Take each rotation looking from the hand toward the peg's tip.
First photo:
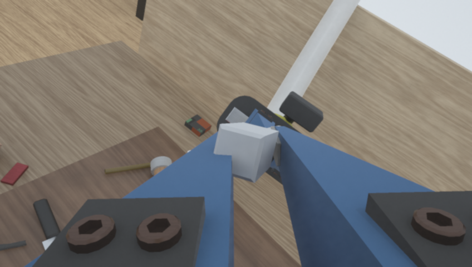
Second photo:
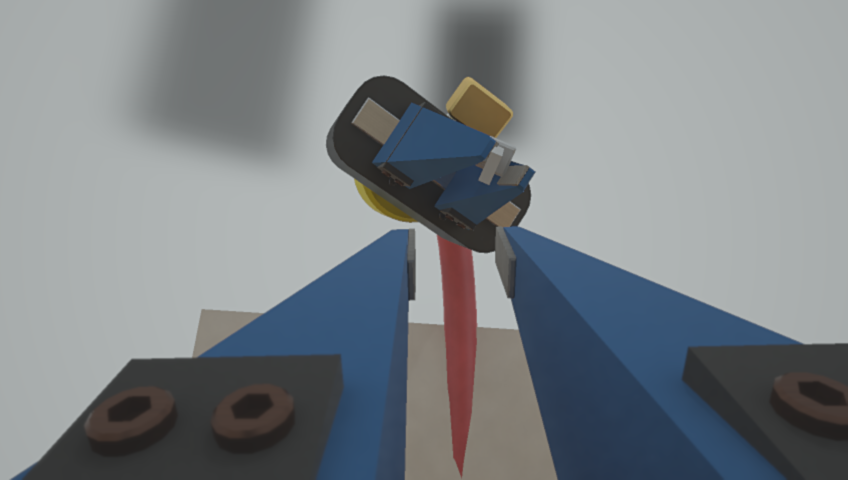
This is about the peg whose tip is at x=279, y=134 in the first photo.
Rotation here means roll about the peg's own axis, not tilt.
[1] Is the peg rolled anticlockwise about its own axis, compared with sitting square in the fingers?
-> No
